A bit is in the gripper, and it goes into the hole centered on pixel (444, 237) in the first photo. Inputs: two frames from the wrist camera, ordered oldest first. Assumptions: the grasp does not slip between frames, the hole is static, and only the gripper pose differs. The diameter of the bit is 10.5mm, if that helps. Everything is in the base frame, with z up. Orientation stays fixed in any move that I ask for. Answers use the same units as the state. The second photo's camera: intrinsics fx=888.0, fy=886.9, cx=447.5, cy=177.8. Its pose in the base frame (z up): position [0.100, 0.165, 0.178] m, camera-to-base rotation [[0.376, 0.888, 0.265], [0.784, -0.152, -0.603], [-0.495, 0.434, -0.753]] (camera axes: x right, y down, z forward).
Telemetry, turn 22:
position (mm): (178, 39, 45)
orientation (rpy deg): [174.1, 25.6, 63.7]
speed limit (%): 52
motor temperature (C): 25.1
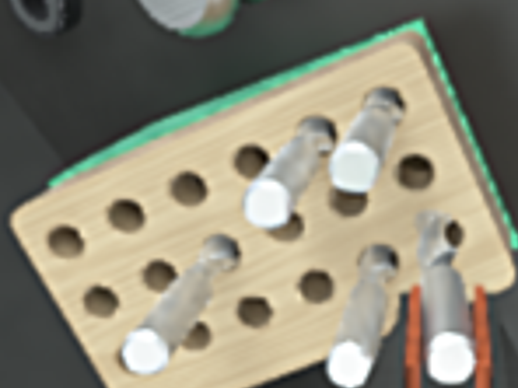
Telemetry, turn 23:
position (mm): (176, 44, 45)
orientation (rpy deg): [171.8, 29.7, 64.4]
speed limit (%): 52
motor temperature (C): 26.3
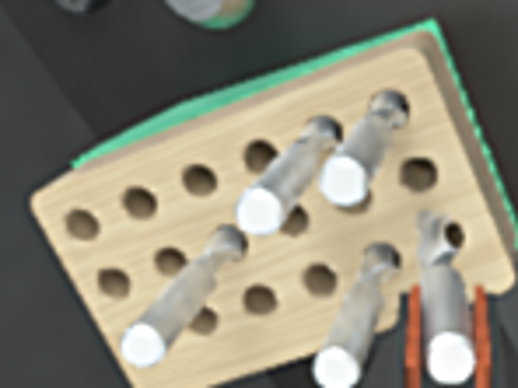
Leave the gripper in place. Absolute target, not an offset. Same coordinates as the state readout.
(176, 44, 45)

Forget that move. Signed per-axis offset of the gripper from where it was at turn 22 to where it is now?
(-2, 5, 0)

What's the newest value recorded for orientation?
[171.8, 29.7, 64.4]
